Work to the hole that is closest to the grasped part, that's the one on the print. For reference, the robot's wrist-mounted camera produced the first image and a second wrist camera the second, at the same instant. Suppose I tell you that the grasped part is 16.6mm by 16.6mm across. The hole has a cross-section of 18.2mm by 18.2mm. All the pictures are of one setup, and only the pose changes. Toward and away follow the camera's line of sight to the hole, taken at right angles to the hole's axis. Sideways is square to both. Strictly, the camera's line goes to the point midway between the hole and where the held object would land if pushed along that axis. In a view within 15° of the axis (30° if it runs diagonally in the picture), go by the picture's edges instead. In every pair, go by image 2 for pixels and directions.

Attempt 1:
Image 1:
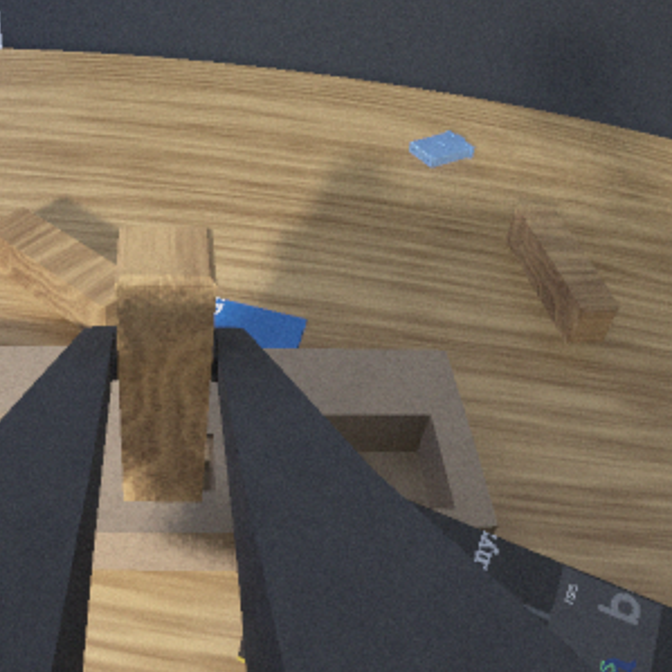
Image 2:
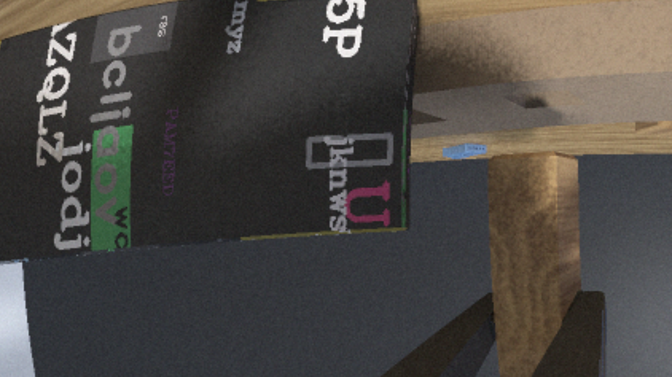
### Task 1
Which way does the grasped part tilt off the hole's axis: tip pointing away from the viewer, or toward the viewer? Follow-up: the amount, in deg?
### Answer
toward, 3 degrees
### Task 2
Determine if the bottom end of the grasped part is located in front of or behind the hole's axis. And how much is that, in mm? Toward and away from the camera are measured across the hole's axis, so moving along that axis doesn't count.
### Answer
in front, 17.1 mm
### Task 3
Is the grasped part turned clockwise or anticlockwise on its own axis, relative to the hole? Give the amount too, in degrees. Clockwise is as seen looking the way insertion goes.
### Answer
0 degrees
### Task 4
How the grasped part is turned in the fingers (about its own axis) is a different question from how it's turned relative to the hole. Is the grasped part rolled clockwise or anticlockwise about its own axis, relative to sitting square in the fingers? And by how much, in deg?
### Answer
0 degrees
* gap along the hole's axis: 16.9 mm

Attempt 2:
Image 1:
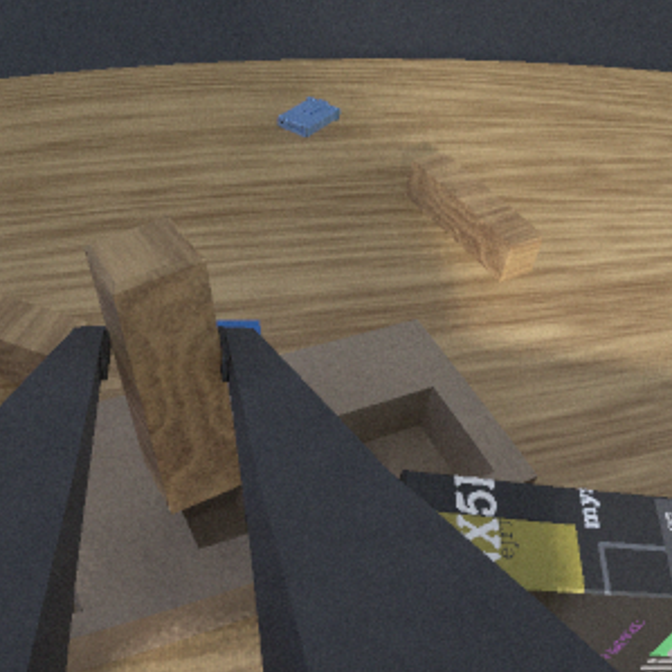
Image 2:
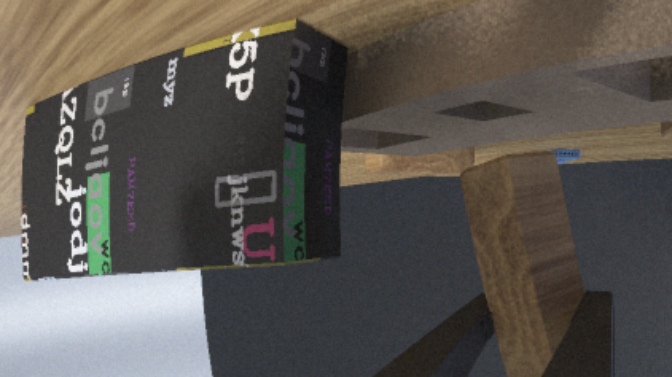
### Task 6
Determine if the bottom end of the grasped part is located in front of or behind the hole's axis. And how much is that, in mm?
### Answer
in front, 3.3 mm
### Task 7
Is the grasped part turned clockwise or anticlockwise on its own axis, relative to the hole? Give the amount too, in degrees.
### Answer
anticlockwise, 2 degrees
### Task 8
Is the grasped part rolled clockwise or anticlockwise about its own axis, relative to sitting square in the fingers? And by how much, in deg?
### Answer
anticlockwise, 21 degrees
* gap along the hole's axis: 12.2 mm

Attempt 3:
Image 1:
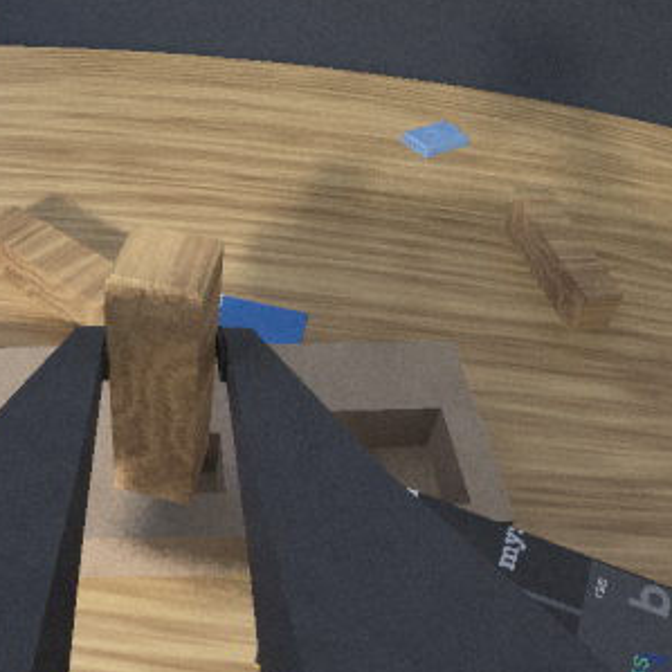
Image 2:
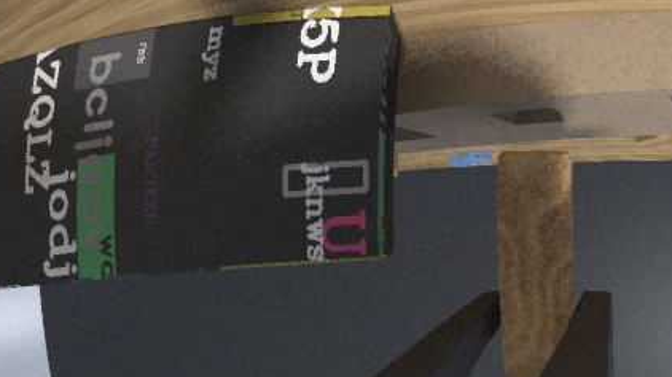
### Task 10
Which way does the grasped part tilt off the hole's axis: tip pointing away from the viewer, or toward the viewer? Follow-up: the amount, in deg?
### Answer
0 degrees
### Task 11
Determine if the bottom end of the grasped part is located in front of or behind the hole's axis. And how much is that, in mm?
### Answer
in front, 11.9 mm
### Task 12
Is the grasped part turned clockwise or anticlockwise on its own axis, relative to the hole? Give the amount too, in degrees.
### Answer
clockwise, 18 degrees
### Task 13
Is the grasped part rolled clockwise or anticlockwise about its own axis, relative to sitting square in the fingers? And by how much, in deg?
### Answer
clockwise, 16 degrees
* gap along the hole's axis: 11.2 mm

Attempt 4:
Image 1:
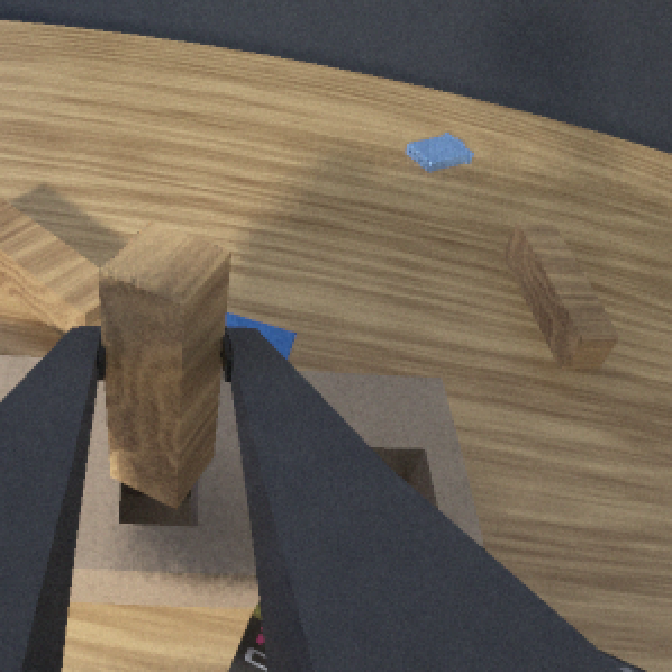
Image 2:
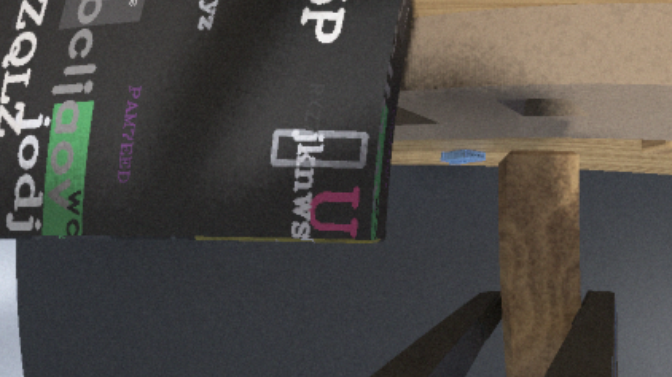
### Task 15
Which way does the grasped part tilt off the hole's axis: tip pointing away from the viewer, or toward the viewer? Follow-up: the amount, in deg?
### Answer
toward, 1 degree
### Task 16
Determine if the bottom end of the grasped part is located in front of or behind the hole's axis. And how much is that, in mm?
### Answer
in front, 1.6 mm
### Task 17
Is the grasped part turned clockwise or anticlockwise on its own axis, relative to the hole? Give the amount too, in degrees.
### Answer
clockwise, 31 degrees
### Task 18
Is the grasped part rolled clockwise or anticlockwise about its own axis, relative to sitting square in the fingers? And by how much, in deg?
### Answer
clockwise, 31 degrees
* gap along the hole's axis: 11.7 mm

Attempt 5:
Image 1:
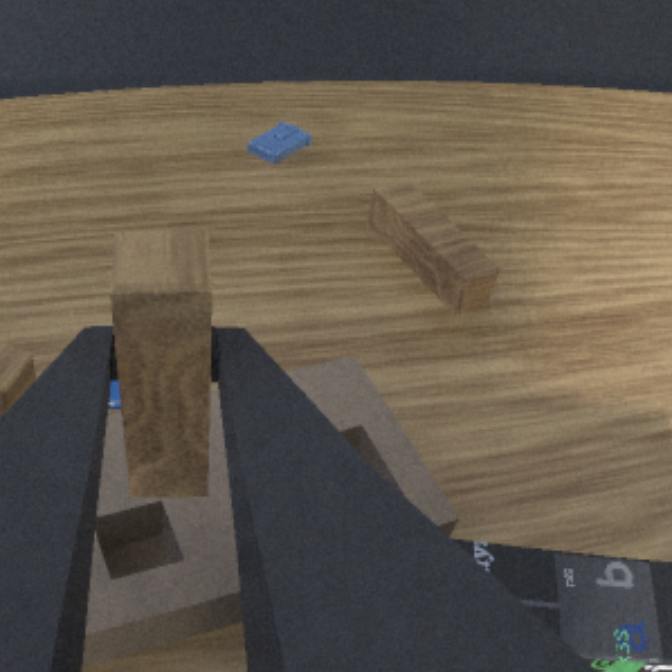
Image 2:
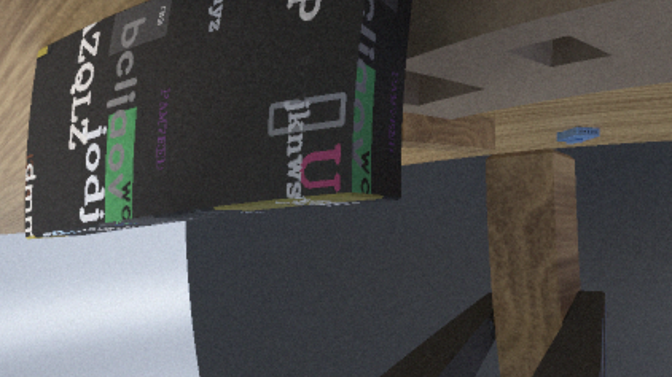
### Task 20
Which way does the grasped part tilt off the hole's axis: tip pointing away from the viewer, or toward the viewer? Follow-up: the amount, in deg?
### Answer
away, 1 degree
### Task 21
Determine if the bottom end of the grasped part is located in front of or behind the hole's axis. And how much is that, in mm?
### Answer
behind, 5.9 mm
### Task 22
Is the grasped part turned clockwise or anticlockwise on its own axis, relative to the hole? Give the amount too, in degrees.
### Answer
clockwise, 18 degrees
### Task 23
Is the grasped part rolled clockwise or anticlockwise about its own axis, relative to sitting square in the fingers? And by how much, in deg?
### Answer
0 degrees
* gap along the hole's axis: 23.4 mm
